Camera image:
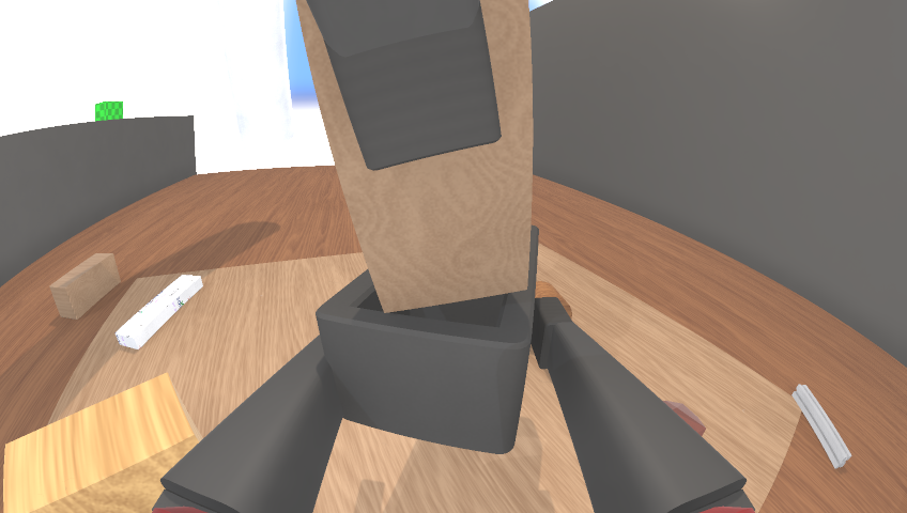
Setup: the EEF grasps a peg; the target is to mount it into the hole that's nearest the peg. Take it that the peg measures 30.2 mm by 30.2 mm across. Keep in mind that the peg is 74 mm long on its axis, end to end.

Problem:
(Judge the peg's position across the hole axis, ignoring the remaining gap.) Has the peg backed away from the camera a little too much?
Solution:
No
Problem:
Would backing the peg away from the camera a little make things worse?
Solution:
No
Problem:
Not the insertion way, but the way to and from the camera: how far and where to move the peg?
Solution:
1.4 mm farther from the camera
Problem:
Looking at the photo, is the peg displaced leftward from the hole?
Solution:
No
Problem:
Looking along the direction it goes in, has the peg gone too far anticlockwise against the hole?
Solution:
Yes
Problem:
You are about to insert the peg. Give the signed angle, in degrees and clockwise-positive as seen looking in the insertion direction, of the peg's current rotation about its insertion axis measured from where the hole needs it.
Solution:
-21°
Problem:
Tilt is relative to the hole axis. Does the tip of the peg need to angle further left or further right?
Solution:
Further left
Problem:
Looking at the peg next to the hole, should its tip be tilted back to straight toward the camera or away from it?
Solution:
Its tip should be tilted back toward the camera.
